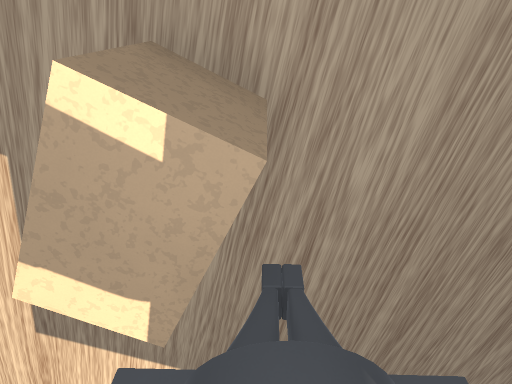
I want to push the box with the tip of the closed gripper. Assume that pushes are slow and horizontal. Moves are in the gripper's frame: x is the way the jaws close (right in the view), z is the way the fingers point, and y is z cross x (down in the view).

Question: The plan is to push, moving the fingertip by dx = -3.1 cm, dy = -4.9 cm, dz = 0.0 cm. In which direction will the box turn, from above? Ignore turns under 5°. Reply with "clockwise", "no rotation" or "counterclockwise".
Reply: counterclockwise

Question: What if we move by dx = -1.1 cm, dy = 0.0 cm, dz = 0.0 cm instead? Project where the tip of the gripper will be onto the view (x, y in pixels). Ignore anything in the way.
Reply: [257, 279]

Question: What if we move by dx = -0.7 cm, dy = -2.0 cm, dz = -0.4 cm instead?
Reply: [267, 251]

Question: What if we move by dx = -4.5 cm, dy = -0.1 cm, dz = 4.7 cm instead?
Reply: [203, 222]

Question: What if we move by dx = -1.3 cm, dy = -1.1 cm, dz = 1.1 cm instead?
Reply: [254, 246]
